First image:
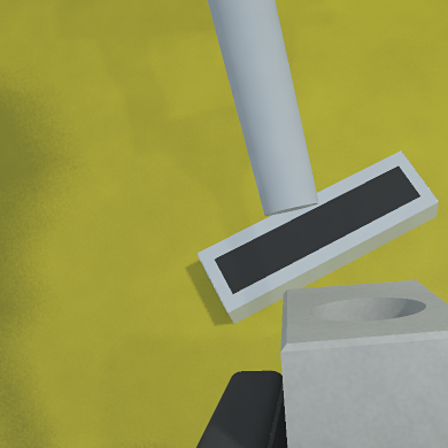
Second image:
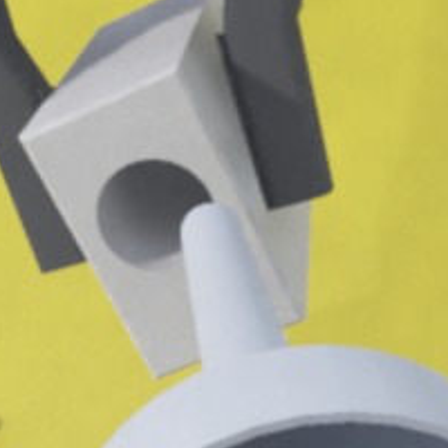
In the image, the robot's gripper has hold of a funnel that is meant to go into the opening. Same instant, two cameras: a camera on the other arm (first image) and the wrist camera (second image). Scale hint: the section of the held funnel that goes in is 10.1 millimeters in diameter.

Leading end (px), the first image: (291, 209)
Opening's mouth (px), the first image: (367, 308)
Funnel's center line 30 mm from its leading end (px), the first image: (242, 6)
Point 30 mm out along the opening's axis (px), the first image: (356, 104)
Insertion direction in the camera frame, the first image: [0.06, 0.99, 0.13]
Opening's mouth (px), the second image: (156, 216)
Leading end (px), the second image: (211, 231)
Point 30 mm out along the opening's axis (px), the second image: (125, 304)
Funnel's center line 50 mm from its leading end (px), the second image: (265, 429)
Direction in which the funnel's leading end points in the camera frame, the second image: [-0.14, -0.41, 0.90]
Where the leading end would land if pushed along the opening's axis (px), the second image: (220, 191)
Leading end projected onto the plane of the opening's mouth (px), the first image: (299, 313)
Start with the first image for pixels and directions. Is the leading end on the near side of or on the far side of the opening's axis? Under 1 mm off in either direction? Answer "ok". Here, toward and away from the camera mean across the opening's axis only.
ok
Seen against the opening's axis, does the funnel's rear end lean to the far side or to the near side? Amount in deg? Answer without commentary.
Far side, 5 degrees
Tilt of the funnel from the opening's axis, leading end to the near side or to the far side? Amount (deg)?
Near side, 5 degrees
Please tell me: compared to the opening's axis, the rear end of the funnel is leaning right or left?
Left
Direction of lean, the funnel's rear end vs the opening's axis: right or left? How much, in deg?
Left, 10 degrees
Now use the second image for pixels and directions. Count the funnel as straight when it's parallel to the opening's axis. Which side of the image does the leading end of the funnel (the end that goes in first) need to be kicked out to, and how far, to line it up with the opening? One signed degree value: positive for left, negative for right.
-11°
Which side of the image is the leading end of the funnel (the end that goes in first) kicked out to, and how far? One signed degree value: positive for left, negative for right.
11°
